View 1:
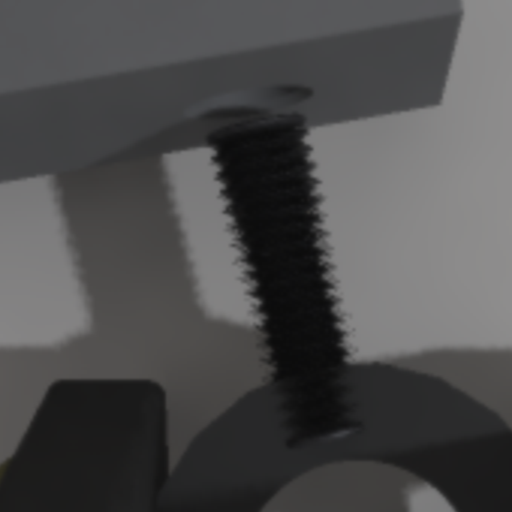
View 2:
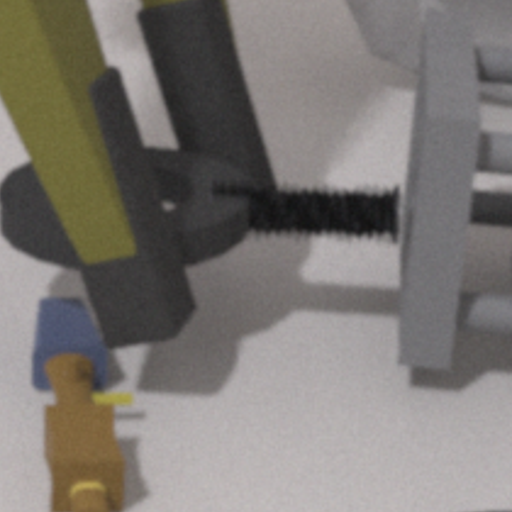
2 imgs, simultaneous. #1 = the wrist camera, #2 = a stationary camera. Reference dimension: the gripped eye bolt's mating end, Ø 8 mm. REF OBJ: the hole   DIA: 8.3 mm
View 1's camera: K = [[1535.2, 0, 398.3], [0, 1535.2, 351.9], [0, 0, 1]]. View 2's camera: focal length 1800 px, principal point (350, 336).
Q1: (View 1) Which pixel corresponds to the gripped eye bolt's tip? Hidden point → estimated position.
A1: (255, 125)

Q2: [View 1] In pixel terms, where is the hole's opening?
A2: (248, 102)

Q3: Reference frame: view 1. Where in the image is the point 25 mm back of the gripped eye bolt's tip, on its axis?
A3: (329, 451)

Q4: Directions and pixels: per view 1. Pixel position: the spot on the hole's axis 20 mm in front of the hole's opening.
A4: (296, 370)

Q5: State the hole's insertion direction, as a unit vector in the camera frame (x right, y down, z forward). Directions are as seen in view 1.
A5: [-0.18, -0.98, 0.02]

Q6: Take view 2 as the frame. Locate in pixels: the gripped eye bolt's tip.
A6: (398, 215)

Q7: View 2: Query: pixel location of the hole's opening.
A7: (411, 204)

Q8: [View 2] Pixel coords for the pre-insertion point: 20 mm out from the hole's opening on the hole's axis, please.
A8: (253, 188)

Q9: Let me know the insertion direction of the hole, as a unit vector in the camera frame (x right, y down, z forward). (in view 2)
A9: [1.00, 0.10, 0.01]

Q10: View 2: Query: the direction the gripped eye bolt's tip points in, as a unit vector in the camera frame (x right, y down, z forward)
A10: [1.00, 0.03, 0.03]

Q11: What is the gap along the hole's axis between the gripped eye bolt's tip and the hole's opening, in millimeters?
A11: 1 mm

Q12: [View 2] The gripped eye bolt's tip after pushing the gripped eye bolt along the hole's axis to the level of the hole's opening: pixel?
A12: (410, 216)

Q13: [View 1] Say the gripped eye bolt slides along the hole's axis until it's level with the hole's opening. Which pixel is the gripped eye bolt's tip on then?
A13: (251, 106)

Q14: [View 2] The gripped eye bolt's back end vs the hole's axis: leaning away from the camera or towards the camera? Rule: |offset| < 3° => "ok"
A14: ok

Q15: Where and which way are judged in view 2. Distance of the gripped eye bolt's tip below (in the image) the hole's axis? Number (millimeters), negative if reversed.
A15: 1

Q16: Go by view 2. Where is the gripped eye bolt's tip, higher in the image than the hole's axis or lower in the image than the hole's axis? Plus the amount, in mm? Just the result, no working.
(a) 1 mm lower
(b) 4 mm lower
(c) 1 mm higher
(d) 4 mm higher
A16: a

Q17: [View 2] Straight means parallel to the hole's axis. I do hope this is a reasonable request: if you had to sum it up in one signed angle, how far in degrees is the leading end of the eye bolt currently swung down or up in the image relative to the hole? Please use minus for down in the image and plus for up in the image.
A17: +3.8°

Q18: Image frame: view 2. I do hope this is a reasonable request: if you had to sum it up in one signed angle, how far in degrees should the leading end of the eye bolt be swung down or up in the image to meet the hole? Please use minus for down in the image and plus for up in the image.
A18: -3.8°

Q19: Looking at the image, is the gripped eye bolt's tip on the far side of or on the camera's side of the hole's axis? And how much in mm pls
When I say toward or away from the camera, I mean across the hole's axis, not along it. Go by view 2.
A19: 0 mm

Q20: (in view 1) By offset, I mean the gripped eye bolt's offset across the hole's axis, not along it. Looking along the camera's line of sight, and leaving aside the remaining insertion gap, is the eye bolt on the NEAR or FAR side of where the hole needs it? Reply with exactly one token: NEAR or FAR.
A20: FAR

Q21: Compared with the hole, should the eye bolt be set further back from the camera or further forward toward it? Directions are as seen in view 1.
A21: Further forward

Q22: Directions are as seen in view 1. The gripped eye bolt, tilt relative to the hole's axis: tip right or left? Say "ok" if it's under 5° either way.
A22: ok

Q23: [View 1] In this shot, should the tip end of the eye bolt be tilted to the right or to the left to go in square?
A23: It should be tilted to the right.

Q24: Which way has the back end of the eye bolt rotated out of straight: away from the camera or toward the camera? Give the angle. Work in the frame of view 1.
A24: Away from the camera, 2.9°
